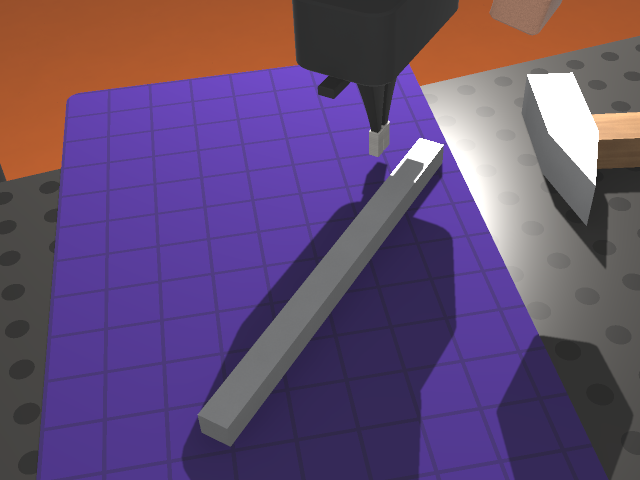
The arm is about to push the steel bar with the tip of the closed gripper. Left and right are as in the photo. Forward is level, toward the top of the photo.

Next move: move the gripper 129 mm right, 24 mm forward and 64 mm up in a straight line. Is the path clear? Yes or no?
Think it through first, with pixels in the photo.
Path of the gripper's tip: [379, 149] to [591, 33]
Height above the table: 9 mm to 73 mm
Nothing is in the way.
Answer: Yes
